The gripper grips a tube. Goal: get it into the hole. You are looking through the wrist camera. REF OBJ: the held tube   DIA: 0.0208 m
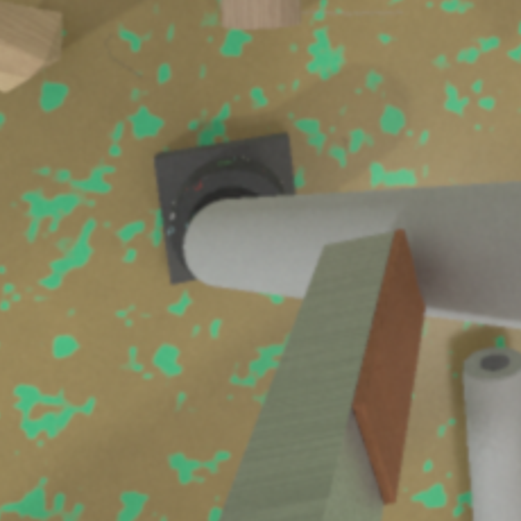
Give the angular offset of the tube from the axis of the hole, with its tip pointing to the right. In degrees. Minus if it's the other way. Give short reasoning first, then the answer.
Tip at (226, 242)
50 mm back along its center line: (319, 245)
If it were straight, that would be at (225, 329)
The difference has a component of 94.8 px to the right
At about 5.29 px/mm, that's 94.8 / 5.29 = 17.9 mm
Its tail end leans asin(17.9 / 50) = 21° that way, so its tip points to the left
Answer: -21
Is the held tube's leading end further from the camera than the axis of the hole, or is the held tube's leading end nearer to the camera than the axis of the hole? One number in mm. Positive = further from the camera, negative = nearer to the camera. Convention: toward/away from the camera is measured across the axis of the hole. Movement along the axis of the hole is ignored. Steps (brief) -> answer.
Tip at (226, 242), hole at (231, 226)
Gap along the axis ≈ 22.0 mm
Pushed straight in, it lands at (227, 215)
Its miss has a component of 11.3 px nearer to the camera
Scale that way ≈ 3.59 px/mm
Offset = 11.3 / 3.59 = 3.1 mm
Answer: -3.1
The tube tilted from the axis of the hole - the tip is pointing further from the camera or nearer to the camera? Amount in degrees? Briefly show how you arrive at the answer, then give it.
Tip at (226, 242)
50 mm back along its center line: (319, 245)
If it were straight, that would be at (225, 329)
The difference has a component of 63.9 px nearer to the camera
At about 4.92 px/mm, that's 63.9 / 4.92 = 13.0 mm
Its tail end leans asin(13.0 / 50) = 15° that way, so its tip points further from the camera
Answer: further, 15°
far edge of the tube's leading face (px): (231, 285)
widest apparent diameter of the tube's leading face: 90 px
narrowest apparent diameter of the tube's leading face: 80 px
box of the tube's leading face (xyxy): [184, 199, 267, 286]
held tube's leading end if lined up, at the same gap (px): (231, 254)
